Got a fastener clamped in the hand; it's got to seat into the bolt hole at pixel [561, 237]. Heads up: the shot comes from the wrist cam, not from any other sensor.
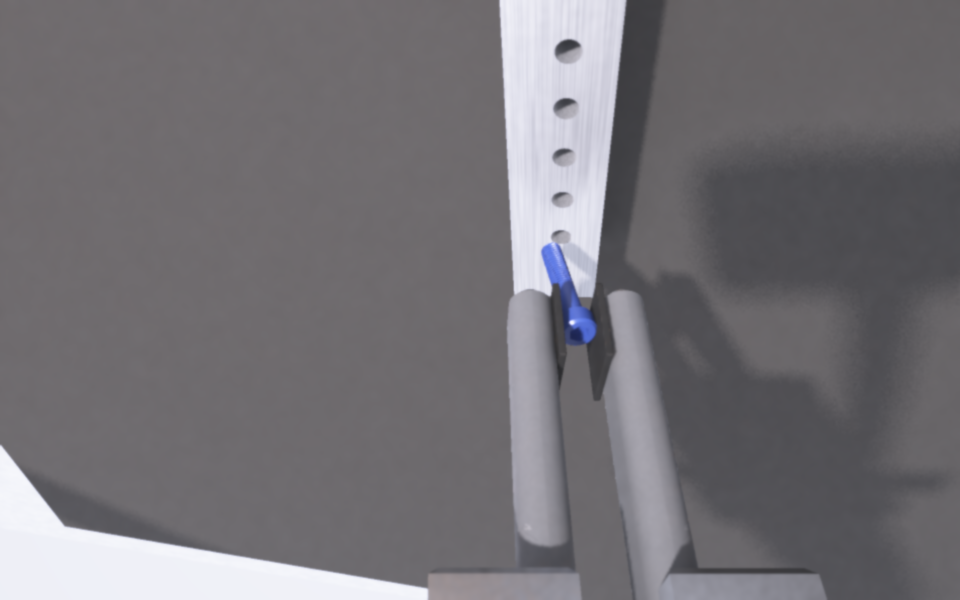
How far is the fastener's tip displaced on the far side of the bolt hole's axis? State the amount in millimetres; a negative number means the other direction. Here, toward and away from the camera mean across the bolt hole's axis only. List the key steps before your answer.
Tip at [550, 250], bolt hole at [561, 237]
Gap along the axis ≈ 7.7 mm
Pushed straight in, it lands at [552, 220]
Its miss has a component of 15.9 px towards the camera
Scale that way ≈ 3.4 px/mm
Offset = 15.9 / 3.4 = 4.7 mm
Final answer: -4.7
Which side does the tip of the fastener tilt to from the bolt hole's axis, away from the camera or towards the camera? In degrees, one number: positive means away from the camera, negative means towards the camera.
12
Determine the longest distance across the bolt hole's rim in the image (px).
21
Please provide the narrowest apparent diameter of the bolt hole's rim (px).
14
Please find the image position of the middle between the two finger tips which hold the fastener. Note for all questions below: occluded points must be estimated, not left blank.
[572, 308]
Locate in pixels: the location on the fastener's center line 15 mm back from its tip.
[568, 301]
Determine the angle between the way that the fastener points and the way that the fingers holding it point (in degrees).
12
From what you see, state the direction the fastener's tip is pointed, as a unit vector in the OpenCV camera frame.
[-0.12, -0.65, 0.75]
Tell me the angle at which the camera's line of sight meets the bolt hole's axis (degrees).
48
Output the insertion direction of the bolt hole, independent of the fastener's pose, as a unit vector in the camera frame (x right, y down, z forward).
[0.10, -0.80, 0.59]
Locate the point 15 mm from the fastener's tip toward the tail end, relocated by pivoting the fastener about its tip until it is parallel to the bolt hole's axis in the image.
[547, 314]
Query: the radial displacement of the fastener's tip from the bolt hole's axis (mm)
5.1
